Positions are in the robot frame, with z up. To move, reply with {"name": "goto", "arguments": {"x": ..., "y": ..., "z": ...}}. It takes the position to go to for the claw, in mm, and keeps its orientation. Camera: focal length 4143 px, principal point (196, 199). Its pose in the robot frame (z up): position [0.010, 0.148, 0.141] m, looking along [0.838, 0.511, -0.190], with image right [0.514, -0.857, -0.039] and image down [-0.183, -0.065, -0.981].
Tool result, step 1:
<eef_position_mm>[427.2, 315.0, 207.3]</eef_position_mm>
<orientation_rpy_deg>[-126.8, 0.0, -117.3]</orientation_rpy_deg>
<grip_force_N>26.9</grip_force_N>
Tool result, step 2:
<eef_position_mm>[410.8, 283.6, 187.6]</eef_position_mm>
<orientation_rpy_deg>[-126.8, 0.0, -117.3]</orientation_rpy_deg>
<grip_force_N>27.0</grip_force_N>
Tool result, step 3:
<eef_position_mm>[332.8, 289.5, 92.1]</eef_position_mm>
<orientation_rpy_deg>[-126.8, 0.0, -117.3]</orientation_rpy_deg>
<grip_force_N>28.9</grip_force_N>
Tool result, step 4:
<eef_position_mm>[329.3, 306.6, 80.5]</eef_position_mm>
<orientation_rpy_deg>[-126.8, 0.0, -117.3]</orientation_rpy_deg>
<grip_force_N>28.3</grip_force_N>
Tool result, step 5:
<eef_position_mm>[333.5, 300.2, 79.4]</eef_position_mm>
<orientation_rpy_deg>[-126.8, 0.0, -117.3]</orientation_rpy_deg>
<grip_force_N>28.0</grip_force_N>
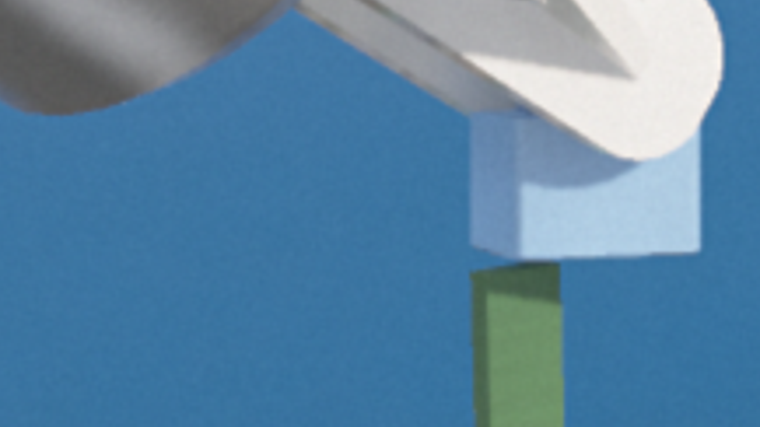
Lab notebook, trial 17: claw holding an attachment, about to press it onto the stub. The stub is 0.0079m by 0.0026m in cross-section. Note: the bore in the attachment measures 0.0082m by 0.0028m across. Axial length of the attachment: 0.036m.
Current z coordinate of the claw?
79.4
